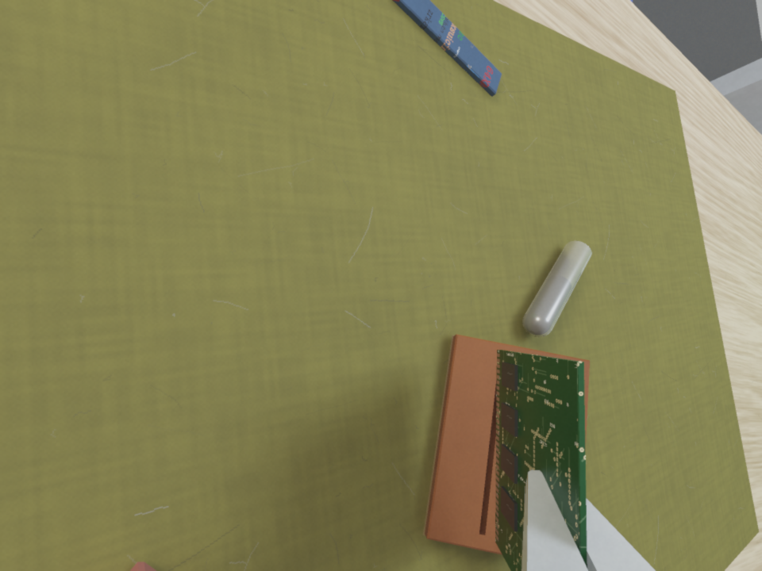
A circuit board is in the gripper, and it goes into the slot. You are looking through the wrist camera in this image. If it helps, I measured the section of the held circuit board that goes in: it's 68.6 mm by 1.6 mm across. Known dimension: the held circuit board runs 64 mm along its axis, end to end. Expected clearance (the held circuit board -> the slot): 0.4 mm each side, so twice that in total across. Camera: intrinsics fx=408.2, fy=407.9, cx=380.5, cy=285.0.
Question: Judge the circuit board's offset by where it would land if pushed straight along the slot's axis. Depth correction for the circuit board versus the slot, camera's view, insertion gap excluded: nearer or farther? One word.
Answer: farther

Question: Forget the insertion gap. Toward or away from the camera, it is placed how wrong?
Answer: Too much toward the camera

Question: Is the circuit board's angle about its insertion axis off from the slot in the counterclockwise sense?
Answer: Yes.

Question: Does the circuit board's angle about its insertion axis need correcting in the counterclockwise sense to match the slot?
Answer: No.

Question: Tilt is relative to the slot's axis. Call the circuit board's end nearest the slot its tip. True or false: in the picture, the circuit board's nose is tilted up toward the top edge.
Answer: True

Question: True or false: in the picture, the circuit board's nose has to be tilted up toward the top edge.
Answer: False

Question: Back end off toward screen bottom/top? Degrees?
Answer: Toward screen bottom, 10°
